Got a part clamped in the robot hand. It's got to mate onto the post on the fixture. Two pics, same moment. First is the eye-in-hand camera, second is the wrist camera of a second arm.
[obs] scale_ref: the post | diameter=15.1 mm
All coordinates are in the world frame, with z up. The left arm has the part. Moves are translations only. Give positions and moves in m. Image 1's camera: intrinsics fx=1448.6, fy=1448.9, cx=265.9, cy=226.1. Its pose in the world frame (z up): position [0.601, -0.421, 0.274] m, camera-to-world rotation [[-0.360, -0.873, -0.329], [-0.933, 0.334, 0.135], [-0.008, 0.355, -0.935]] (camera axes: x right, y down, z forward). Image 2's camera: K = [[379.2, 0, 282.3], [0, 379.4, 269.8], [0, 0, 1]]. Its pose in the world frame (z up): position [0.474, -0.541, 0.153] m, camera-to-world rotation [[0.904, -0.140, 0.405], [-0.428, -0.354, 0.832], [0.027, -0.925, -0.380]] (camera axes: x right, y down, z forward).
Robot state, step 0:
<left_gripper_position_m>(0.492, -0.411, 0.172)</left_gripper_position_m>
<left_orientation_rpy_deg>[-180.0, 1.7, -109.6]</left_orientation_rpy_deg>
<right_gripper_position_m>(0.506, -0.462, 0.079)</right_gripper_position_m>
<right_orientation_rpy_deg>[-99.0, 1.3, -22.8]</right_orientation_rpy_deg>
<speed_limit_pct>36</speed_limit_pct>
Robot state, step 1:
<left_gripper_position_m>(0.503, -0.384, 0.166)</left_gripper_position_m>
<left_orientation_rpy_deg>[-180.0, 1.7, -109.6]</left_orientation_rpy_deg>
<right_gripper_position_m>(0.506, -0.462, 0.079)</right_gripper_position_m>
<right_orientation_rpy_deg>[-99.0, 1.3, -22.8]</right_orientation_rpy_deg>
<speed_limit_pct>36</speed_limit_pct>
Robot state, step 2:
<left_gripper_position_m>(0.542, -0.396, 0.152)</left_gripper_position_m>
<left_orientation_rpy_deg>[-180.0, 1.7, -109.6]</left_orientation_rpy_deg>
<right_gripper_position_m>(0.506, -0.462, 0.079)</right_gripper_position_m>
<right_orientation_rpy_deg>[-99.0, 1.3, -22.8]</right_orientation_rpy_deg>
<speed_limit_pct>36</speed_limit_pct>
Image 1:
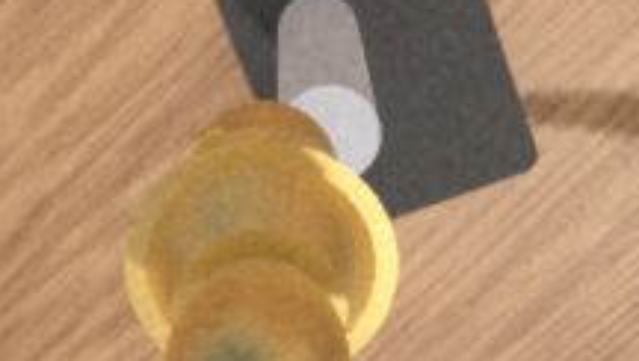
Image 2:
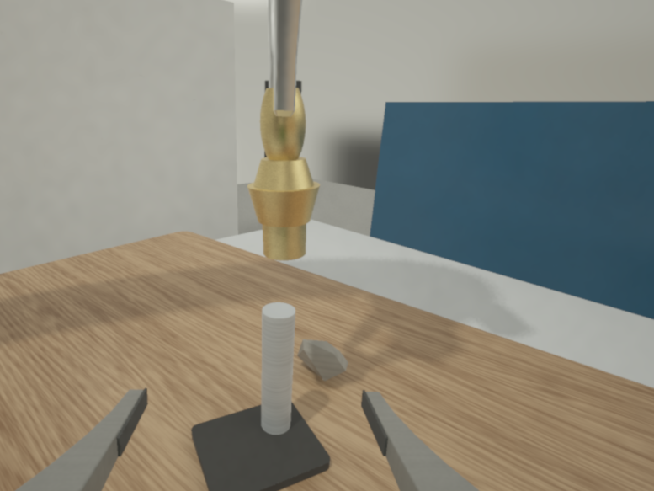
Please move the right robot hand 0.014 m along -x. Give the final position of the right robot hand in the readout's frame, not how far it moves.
(0.492, -0.462, 0.079)
